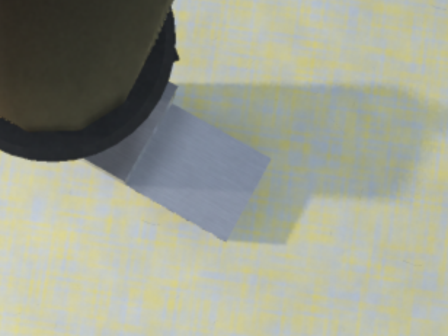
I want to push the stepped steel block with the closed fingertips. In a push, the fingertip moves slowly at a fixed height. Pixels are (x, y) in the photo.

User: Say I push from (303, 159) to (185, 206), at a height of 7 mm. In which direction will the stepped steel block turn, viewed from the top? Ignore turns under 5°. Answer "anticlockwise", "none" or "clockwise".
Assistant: clockwise
